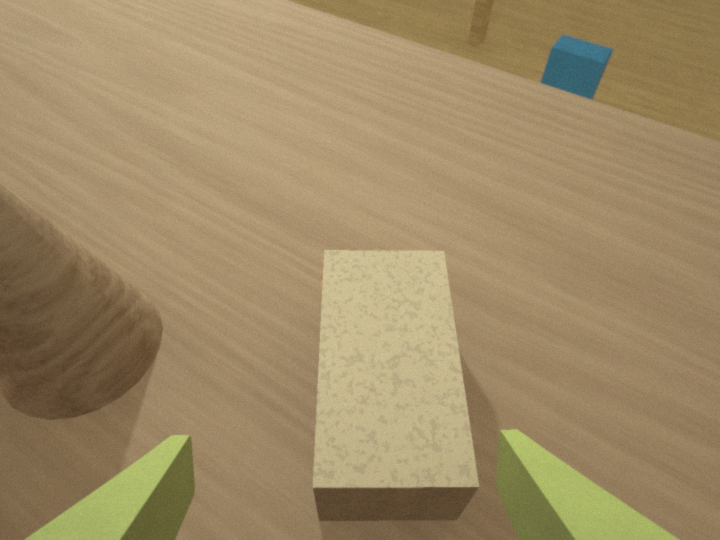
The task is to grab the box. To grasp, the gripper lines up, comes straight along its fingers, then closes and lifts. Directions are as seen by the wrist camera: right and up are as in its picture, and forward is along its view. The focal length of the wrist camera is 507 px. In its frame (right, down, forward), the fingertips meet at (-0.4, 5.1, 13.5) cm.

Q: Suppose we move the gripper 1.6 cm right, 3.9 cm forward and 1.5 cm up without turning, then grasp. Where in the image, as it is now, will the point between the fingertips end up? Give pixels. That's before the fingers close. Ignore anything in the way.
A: (394, 375)

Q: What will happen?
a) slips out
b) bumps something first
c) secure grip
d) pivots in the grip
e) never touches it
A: c

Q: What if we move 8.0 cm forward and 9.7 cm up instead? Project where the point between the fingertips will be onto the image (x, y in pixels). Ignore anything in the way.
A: (351, 162)
